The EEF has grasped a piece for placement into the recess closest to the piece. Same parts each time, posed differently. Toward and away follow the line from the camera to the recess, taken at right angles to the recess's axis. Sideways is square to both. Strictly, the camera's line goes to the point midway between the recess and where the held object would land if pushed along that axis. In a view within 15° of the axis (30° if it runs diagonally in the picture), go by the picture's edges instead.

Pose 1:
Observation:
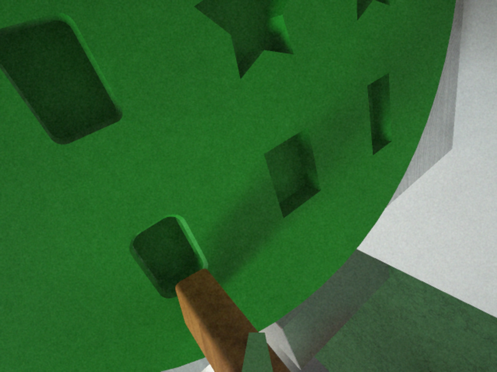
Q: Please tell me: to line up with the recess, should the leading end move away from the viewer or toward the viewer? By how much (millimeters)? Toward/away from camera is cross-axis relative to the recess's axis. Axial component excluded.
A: Toward, 17.8 mm

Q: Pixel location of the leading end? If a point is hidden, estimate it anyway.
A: (195, 296)

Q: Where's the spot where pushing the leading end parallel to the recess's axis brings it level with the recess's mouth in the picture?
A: (190, 288)

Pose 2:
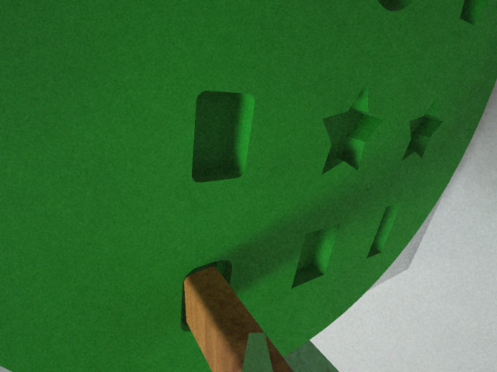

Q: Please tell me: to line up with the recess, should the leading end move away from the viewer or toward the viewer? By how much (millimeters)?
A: Away, 3.8 mm

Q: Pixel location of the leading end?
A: (200, 294)

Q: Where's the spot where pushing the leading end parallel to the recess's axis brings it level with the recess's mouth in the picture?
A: (200, 293)

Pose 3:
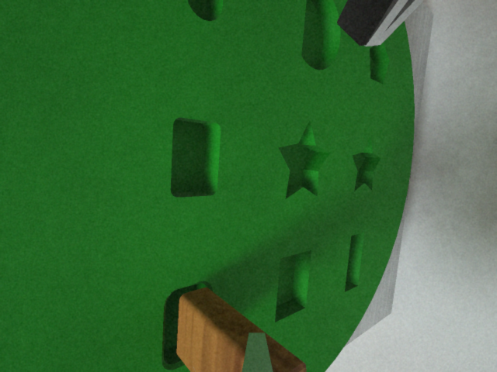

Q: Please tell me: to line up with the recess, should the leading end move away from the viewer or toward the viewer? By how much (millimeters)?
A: Away, 0.5 mm

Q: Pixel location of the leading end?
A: (192, 319)

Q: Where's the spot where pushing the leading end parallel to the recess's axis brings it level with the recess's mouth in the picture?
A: (191, 319)

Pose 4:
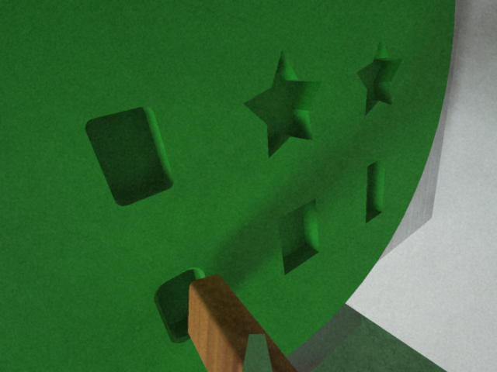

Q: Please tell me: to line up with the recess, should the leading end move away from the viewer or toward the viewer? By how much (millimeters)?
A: Away, 0.4 mm

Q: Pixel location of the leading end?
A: (203, 303)

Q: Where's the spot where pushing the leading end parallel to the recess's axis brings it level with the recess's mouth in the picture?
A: (198, 296)

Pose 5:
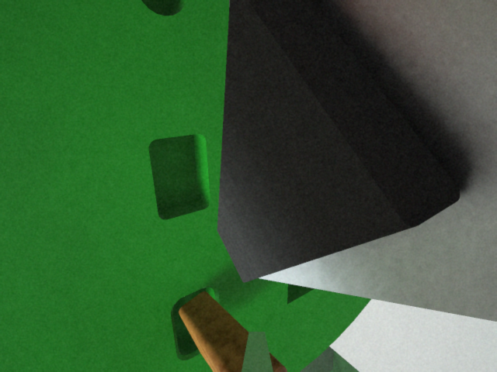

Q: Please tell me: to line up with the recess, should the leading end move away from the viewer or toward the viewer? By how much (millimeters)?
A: Away, 3.0 mm

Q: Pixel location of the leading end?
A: (203, 322)

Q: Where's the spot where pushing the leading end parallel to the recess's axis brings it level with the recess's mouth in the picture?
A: (199, 316)

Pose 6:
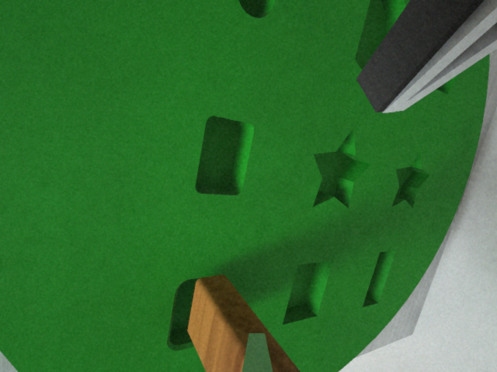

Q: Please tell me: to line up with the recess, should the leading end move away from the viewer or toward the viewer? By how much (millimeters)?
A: Away, 4.0 mm

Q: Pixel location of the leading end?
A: (206, 302)

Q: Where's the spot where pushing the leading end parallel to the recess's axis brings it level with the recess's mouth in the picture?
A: (204, 299)

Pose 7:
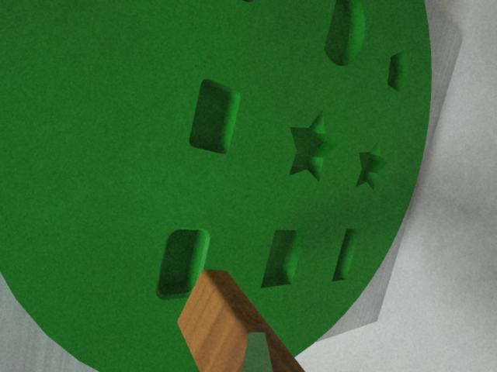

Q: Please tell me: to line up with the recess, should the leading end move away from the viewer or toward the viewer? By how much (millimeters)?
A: Toward, 3.8 mm

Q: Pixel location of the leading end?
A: (202, 295)

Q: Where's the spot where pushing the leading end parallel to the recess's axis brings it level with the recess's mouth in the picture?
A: (183, 273)

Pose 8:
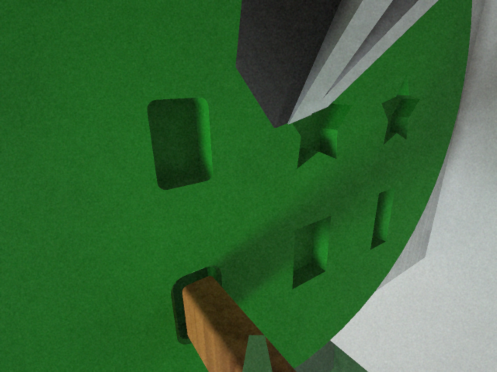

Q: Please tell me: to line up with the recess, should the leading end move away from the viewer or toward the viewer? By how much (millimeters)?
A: 0.0 mm

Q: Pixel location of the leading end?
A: (199, 305)

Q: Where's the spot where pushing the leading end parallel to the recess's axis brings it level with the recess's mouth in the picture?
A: (199, 305)
